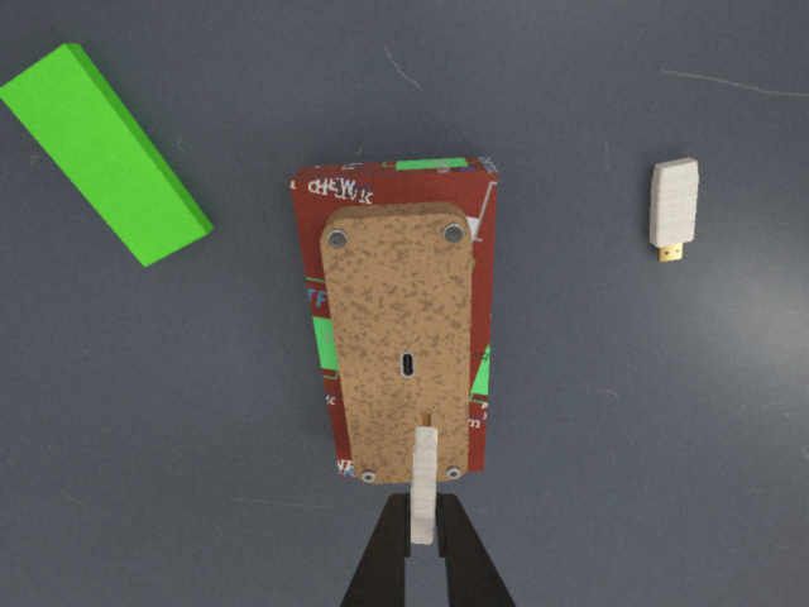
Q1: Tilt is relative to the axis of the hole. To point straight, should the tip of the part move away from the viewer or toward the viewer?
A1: away

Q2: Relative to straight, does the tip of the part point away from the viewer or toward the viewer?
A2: toward

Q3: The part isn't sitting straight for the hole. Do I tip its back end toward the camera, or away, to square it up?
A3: Toward

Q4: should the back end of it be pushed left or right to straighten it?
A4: right

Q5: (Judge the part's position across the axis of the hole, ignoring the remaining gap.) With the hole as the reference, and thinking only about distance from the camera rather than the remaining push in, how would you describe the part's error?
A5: Further from the camera than the target

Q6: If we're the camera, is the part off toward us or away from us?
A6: away from us

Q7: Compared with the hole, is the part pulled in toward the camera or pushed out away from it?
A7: Pushed out

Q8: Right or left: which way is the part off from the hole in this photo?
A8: It's off to the right.

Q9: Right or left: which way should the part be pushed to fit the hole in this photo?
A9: It should be pushed to the left.
